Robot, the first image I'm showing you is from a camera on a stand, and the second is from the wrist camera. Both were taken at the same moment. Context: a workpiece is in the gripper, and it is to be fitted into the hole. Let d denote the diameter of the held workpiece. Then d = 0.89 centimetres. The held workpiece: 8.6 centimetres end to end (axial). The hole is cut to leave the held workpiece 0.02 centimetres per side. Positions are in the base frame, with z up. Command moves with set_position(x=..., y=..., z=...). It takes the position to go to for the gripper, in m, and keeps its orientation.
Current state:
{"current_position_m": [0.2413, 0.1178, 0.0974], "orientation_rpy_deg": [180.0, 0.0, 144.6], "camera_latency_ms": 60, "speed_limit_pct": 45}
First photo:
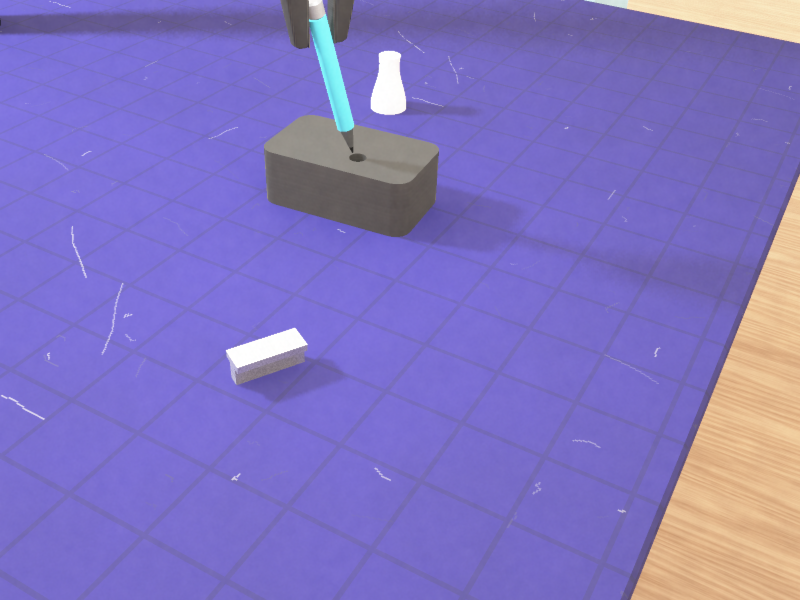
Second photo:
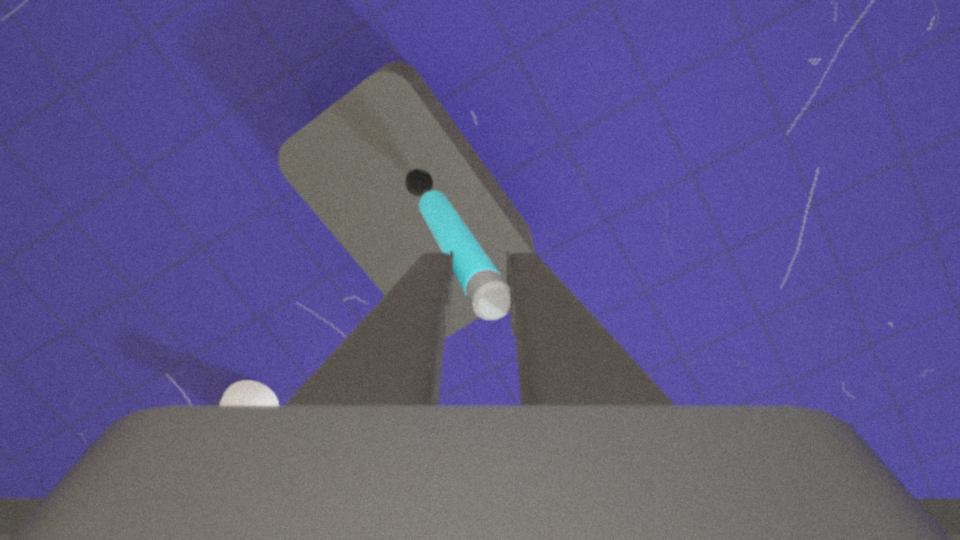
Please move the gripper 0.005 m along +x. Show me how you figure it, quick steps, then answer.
Now at [0.2413, 0.1178, 0.0974]
Move by [0.0050, 0.0000, 0.0000]
x: 0.2413 + 0.0050 = 0.2463
y: 0.1178 + 0.0000 = 0.1178
z: 0.0974 + 0.0000 = 0.0974
Answer: set_position(x=0.2463, y=0.1178, z=0.0974)
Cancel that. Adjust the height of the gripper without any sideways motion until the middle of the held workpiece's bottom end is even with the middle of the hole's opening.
set_position(x=0.2413, y=0.1178, z=0.0947)
